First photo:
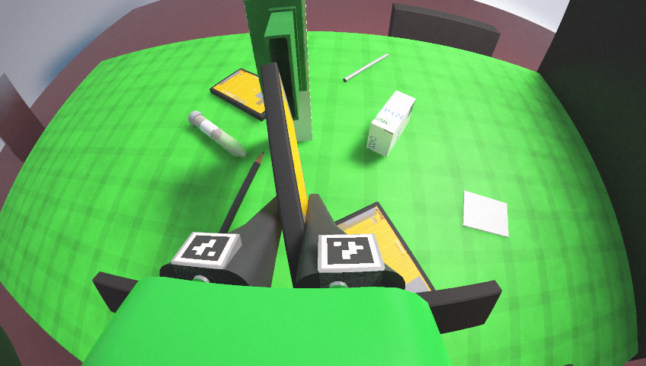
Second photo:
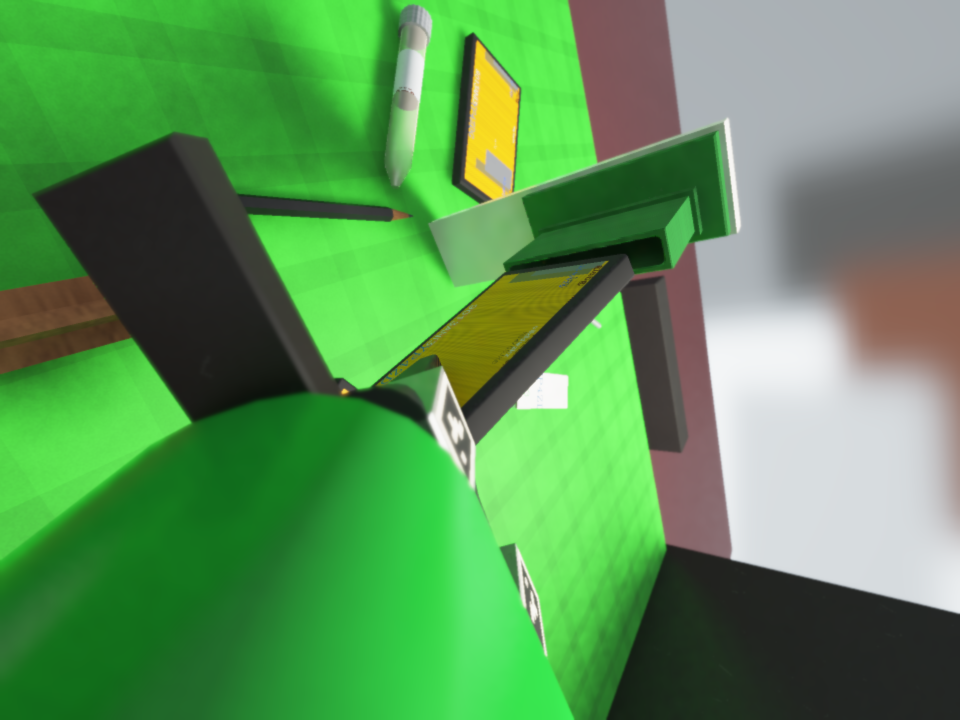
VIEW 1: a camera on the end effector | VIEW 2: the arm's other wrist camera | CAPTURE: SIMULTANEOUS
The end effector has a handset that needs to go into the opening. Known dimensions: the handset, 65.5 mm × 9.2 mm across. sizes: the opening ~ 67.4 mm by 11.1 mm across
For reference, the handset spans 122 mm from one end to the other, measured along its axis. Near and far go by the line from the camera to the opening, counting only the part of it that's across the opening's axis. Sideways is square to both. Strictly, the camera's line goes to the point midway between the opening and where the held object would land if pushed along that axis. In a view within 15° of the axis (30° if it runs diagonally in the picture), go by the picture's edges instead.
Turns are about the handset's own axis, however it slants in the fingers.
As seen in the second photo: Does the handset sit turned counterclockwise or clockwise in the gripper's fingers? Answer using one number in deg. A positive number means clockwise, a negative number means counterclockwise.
-2
